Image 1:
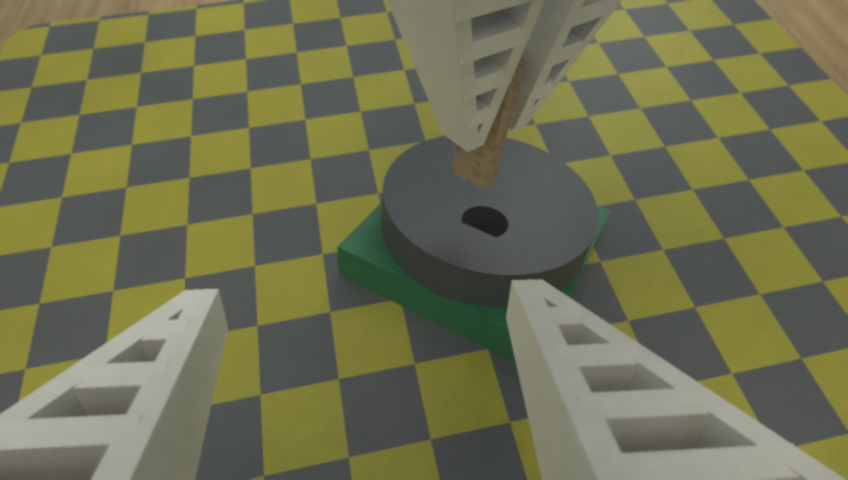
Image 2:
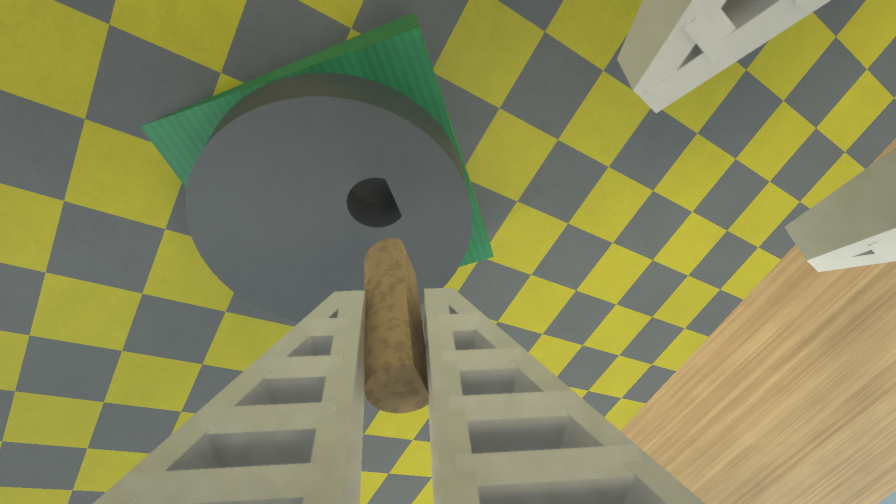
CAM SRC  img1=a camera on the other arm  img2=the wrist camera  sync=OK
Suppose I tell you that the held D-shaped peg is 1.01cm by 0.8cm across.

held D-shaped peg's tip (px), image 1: (474, 174)
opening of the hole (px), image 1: (484, 221)
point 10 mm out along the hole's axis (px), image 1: (492, 189)
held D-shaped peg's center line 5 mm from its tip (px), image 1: (477, 157)
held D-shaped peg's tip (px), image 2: (393, 261)
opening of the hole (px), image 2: (376, 203)
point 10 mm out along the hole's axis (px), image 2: (375, 233)
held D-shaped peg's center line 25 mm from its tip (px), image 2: (401, 367)
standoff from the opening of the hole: 0.013 m
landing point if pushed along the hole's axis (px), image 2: (392, 218)
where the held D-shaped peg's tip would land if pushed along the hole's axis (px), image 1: (465, 218)
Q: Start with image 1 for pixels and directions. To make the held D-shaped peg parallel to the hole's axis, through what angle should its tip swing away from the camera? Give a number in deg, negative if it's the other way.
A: -3
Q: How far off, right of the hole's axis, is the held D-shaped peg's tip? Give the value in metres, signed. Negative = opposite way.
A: -0.005
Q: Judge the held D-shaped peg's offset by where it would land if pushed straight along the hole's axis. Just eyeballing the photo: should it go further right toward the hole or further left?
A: It should go further right.
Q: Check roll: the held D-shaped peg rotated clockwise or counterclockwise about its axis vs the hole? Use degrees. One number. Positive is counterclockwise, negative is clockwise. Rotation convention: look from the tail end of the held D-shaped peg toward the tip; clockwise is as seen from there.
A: -1
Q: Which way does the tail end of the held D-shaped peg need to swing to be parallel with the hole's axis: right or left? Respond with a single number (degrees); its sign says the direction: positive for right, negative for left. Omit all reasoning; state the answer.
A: -1
